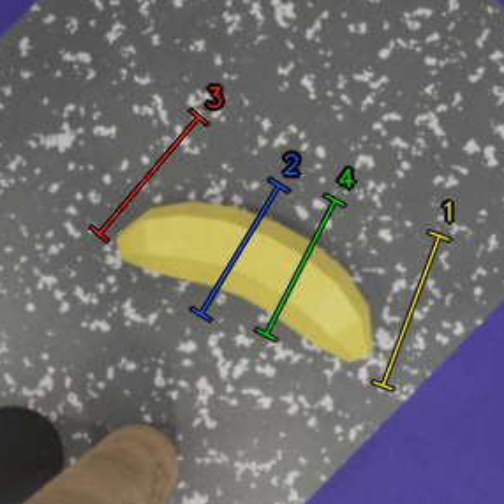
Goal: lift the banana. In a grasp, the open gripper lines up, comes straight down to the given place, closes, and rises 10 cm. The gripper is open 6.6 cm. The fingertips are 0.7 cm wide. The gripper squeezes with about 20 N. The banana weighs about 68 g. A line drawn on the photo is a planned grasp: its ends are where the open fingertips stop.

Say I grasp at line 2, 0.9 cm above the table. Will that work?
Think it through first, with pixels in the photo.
Open fingertips: [200, 314] and [278, 185]
Way in: clear.
The fingers overlap it by 2.2 cm from their tips.
Width at the pads: 3.6 cm
Once gripped, the pads press on it about 15° from head-on.
Weight: about 68 g
Center of mass: [254, 268], 1.1 cm horizontally from the middle of where it's gripped
The pads can hold that.
Answer: Yes
